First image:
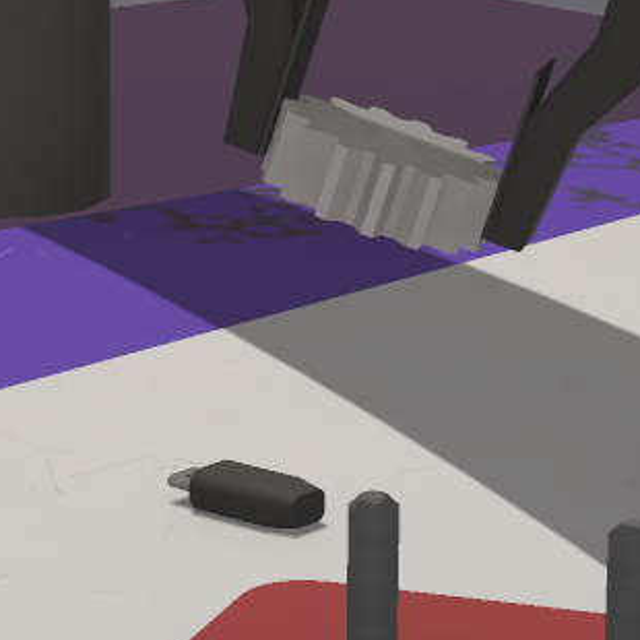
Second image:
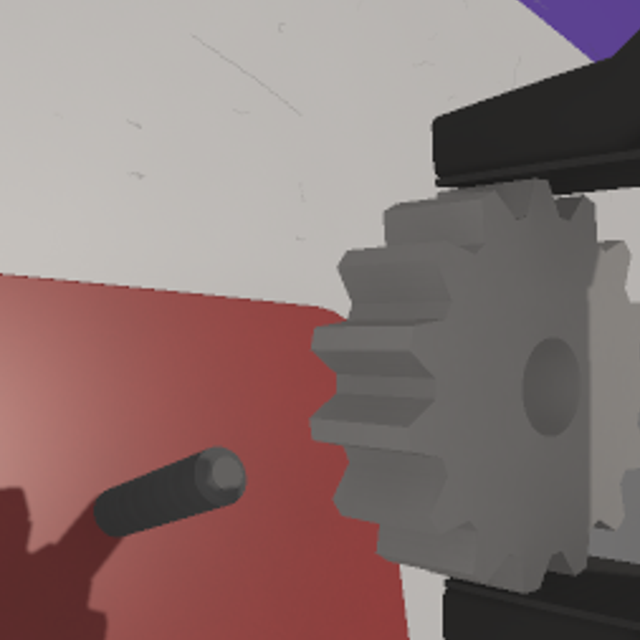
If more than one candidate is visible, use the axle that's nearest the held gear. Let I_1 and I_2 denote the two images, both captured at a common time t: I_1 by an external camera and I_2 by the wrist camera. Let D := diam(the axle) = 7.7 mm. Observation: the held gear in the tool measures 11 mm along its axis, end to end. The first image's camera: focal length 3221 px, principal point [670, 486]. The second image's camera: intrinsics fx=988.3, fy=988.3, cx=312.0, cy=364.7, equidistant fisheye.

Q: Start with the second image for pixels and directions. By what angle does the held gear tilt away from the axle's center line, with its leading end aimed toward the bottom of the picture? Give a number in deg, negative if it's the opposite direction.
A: -17.0

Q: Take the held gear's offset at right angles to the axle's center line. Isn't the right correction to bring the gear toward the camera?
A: No

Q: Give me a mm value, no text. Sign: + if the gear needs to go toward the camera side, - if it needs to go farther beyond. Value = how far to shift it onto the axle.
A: -3.3
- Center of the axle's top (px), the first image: [374, 494]
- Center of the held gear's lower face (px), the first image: [372, 207]
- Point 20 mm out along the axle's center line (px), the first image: [375, 365]
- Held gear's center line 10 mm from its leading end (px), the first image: [394, 143]
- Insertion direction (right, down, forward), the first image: [-0.04, 0.96, 0.29]
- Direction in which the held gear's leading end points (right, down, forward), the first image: [-0.33, 0.90, 0.28]
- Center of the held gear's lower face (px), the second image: [455, 382]
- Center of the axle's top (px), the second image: [227, 473]
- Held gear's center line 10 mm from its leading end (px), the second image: [545, 386]
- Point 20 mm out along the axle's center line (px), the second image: [322, 439]
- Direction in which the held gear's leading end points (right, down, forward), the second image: [-0.64, -0.02, 0.77]
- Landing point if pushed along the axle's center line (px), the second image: [204, 475]
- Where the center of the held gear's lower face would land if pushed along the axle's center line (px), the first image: [368, 501]

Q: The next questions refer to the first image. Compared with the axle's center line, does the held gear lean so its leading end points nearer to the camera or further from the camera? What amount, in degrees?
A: Further, 2.1 degrees

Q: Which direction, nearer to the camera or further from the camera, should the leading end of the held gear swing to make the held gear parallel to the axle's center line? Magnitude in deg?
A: Nearer, 2.1 degrees
